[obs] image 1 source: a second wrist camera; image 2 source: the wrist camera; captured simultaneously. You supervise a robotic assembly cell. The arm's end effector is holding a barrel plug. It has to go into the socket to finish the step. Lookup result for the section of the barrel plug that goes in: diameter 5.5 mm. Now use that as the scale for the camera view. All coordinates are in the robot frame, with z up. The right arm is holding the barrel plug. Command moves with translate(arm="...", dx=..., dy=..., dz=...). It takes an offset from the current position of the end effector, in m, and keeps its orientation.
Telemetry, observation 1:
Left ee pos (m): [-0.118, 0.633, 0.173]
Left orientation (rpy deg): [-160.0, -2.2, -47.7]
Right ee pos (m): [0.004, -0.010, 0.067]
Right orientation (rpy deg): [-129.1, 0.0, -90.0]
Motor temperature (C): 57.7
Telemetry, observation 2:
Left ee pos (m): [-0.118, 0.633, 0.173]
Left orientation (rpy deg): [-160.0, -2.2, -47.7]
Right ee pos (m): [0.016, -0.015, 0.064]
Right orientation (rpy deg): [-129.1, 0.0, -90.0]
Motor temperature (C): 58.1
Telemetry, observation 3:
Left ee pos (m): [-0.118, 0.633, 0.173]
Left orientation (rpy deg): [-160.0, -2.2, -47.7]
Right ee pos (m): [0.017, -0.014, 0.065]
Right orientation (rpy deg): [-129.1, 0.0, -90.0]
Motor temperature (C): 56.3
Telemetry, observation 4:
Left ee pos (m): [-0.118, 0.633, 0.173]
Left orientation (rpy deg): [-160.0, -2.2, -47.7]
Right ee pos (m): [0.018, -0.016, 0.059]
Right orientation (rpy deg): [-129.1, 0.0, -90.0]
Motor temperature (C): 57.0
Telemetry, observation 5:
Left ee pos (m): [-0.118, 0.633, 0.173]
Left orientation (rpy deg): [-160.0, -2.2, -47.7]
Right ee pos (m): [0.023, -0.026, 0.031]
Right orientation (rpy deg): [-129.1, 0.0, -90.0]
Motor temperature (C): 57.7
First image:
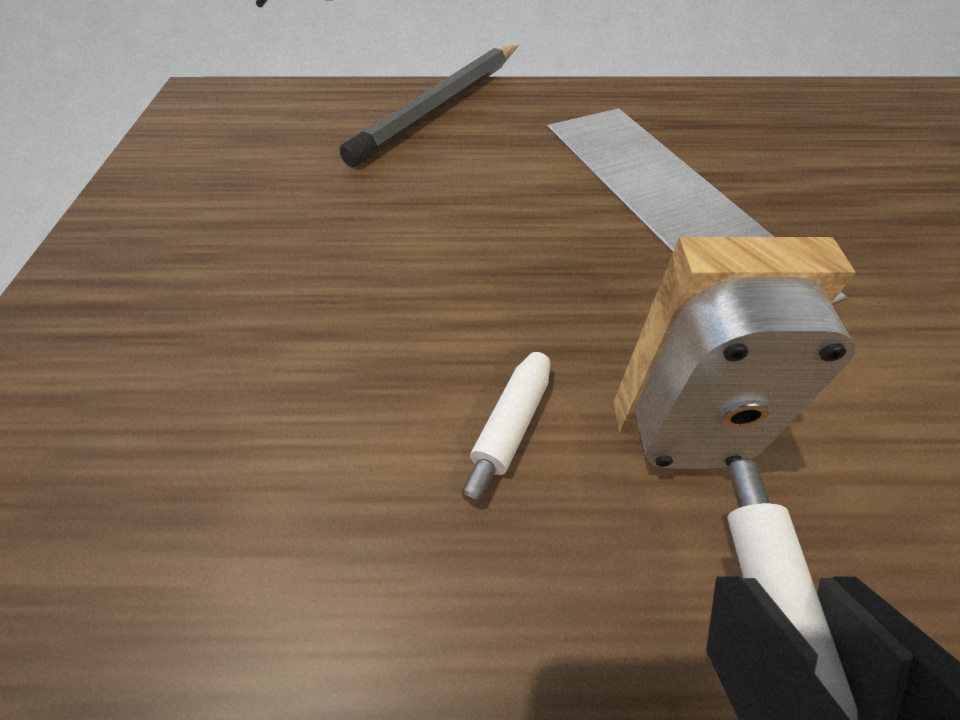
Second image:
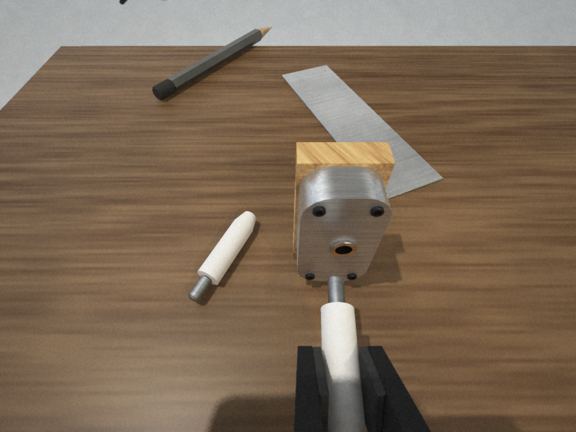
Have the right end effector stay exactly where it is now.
translate(arm="right", dx=0.000, dy=0.000, dz=0.000)
